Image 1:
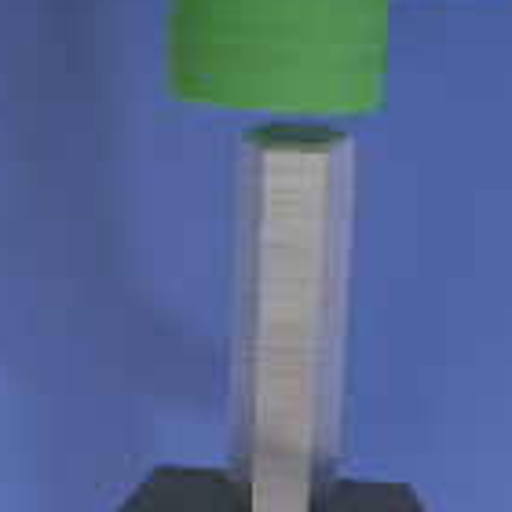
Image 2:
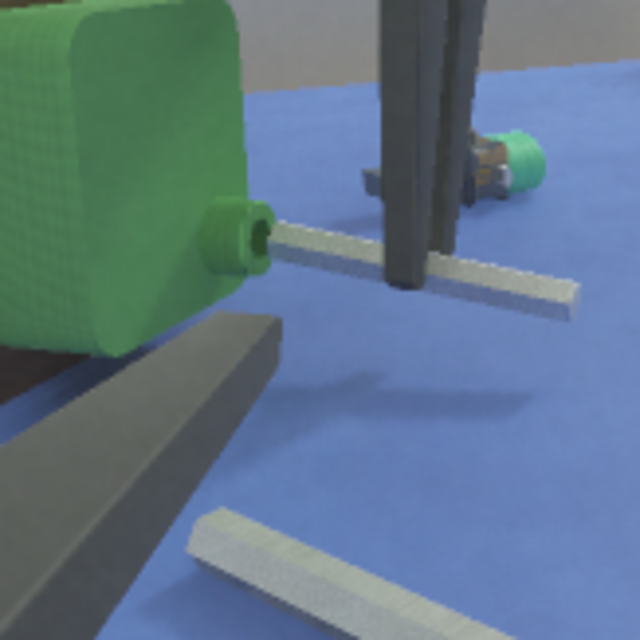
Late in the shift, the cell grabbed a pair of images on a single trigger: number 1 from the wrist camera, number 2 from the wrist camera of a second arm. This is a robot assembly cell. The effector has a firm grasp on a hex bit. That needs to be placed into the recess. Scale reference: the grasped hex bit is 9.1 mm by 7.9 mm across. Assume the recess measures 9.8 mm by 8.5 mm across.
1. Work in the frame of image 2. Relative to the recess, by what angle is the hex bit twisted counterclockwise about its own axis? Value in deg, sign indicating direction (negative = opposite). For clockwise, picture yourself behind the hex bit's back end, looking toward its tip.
-14.5
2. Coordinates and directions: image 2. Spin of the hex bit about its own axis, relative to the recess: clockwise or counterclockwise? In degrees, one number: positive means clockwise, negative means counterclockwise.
+14.5
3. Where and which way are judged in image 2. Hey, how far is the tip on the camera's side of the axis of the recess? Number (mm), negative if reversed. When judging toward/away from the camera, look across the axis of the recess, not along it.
-2.1
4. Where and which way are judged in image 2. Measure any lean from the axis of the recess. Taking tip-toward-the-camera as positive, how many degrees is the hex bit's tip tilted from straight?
1.9 degrees
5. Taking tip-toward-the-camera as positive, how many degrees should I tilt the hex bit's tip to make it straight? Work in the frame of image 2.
-1.9 degrees
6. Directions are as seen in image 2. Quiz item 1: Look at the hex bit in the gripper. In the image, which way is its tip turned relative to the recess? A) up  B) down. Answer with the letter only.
A
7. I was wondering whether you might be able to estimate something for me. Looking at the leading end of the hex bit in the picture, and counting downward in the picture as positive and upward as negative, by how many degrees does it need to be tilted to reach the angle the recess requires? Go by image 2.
+7.5°
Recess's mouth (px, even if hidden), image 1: (271, 101)
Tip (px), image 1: (297, 132)
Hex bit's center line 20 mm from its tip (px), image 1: (286, 372)
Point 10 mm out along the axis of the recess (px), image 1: (262, 229)
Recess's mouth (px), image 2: (260, 238)
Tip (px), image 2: (274, 239)
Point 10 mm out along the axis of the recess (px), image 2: (302, 241)
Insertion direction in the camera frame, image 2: [-0.95, -0.04, 0.30]
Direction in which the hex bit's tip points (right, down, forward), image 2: [-0.95, -0.17, 0.27]
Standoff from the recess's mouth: 2.3 mm
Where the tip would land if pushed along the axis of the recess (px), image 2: (265, 239)
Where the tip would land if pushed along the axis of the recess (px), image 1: (299, 103)
